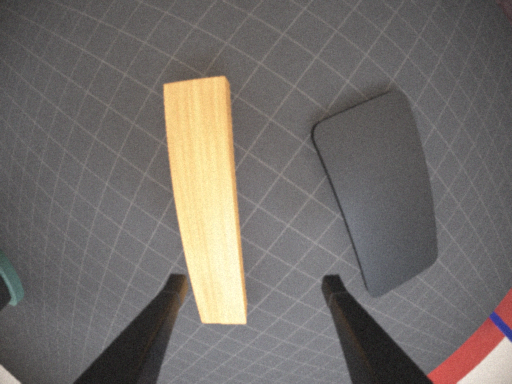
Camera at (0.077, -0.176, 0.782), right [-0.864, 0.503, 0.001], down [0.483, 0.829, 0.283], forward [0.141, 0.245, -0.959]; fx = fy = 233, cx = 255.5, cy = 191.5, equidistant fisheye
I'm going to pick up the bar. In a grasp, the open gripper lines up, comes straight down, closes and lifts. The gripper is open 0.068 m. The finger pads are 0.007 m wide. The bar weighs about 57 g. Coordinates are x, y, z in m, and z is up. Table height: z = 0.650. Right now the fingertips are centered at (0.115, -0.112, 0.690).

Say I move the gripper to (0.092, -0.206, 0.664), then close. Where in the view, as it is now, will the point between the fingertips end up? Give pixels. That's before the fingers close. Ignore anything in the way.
(201, 91)

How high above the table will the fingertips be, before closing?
0.014 m

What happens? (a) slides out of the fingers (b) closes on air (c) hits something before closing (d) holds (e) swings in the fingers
d
